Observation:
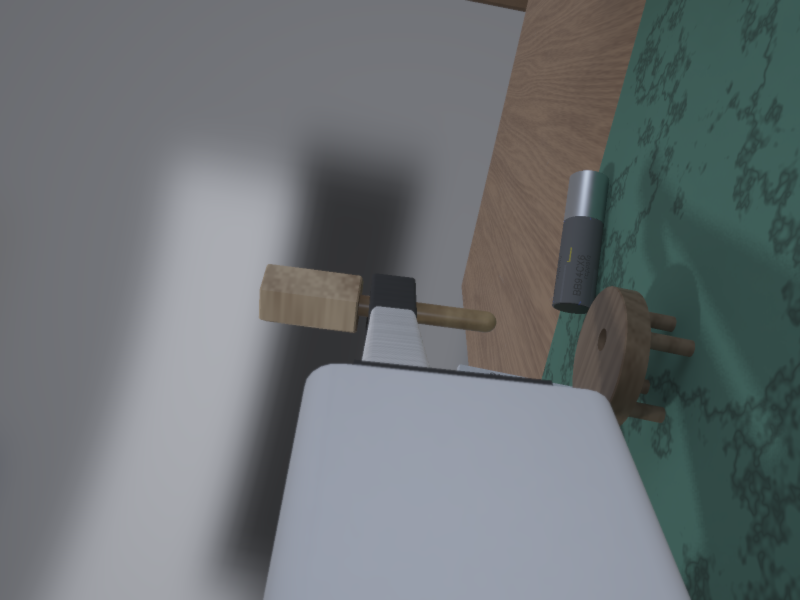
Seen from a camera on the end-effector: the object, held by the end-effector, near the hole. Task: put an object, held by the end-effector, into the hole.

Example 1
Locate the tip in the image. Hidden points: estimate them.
(496, 323)

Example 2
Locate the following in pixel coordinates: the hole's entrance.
(602, 339)

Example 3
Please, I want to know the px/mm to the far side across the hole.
1.1

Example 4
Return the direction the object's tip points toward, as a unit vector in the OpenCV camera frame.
[0.99, 0.13, 0.01]

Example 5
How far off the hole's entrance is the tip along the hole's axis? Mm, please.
33.5 mm

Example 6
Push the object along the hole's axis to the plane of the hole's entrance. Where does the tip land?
(603, 344)
